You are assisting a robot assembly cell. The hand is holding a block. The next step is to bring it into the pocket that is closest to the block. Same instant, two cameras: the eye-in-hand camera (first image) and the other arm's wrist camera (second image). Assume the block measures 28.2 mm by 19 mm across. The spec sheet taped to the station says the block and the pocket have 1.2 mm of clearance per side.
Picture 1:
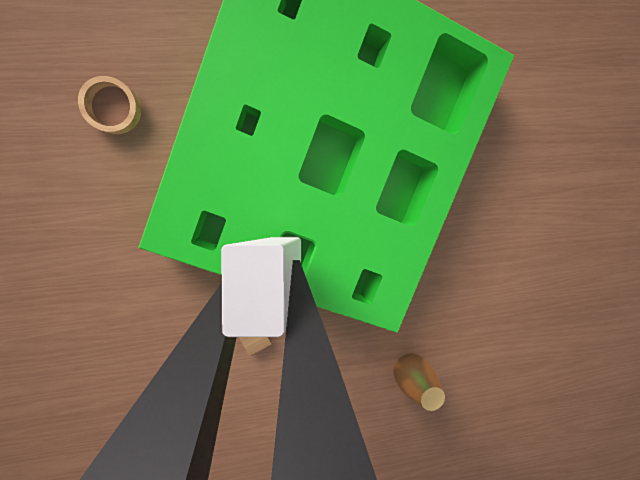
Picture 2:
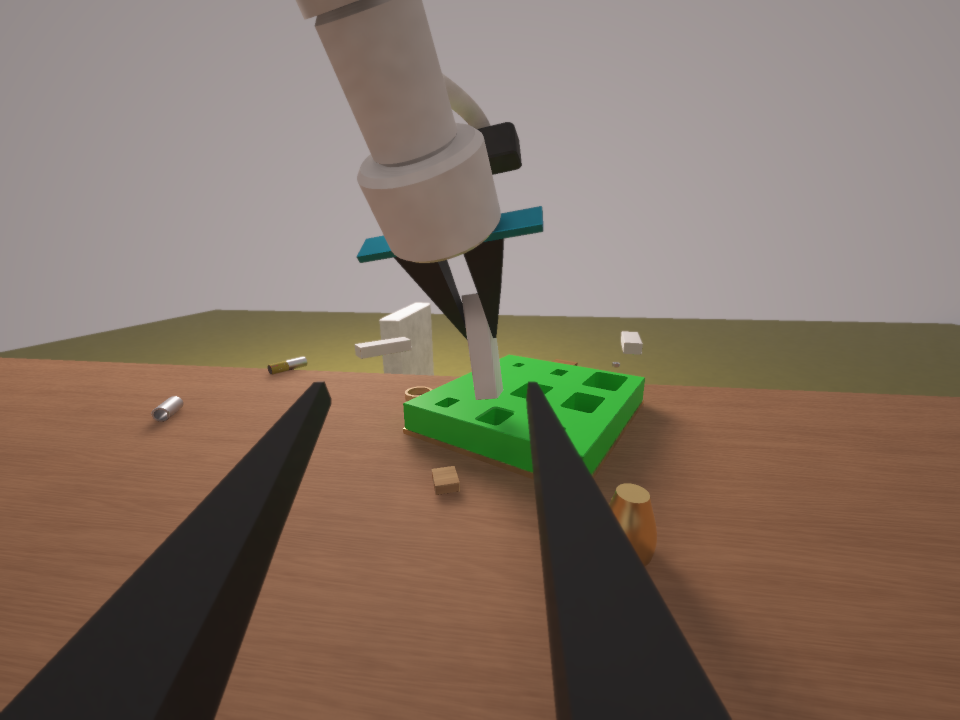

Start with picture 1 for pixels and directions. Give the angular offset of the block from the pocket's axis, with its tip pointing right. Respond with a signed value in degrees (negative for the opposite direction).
8.6
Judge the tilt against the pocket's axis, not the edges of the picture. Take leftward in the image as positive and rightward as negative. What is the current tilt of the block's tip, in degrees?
-8.6°
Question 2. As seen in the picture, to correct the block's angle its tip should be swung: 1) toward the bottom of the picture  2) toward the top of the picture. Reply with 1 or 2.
2
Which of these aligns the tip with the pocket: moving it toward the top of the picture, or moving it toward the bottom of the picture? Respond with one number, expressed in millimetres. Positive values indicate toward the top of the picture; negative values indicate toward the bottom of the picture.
-2.6
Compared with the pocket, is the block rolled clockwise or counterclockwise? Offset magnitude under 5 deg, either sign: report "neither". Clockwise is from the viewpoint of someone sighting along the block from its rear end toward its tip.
Counterclockwise
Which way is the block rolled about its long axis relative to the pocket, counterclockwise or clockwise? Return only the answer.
Counterclockwise
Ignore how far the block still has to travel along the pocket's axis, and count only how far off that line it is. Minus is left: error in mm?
-5.4 mm
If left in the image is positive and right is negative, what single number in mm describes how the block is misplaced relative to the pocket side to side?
+5.4 mm
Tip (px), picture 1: (284, 262)
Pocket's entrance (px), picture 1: (291, 260)
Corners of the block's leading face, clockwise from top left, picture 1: (267, 237), (300, 237), (300, 287), (267, 287)
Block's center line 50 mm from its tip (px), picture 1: (270, 274)
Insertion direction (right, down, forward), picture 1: [-0.15, -0.14, 0.98]
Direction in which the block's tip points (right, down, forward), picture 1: [0.00, -0.03, 1.00]
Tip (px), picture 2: (489, 395)
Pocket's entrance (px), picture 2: (495, 415)
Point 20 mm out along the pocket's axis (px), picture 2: (495, 393)
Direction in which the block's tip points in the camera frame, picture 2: [0.13, 0.98, 0.14]
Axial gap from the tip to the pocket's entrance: 17.3 mm
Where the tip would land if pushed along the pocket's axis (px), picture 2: (489, 413)
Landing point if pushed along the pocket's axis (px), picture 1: (283, 256)
